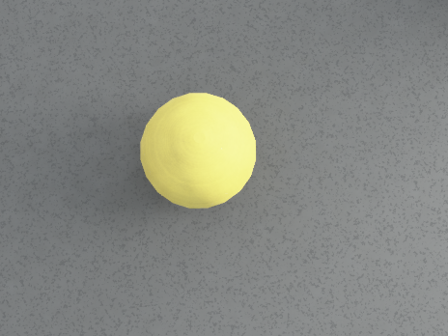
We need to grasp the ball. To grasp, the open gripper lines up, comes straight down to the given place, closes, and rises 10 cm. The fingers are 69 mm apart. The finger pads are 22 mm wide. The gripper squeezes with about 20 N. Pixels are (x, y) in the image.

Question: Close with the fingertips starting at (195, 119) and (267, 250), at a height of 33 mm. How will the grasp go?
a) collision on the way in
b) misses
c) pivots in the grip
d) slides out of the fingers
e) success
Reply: a
